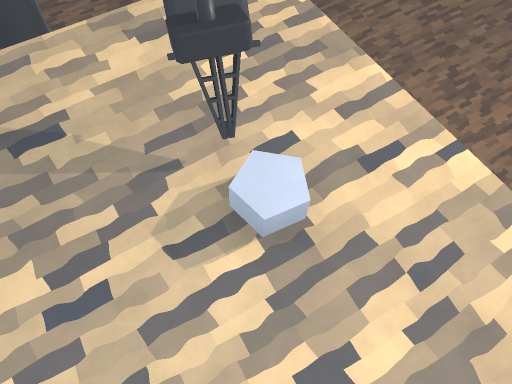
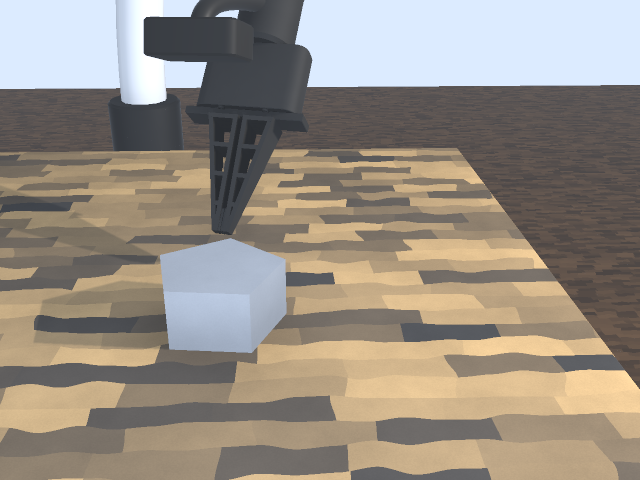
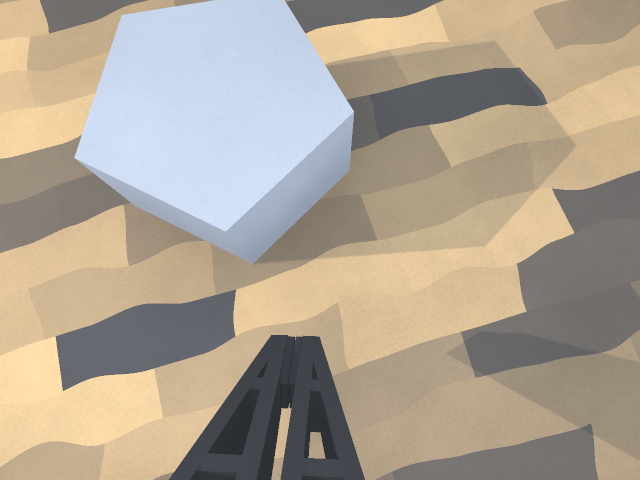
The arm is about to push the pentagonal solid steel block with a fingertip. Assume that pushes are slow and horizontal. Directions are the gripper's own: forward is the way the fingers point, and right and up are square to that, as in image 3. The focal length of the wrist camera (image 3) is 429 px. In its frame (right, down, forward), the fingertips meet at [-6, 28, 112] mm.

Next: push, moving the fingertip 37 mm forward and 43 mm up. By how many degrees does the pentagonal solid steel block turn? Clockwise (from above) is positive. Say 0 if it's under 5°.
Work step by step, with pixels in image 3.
The push goes from [295, 348] to [303, 152].
In image 3, it goes mostly up.
The center of mass is at [226, 130]. Projected to the push's height, it's at [219, 115].
The push's line passes right of the center of mass.
Pushing up, right of the center of mass, turns it counterclockwise.
Answer: -16

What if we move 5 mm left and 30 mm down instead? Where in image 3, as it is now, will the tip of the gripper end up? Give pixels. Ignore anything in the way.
[281, 429]
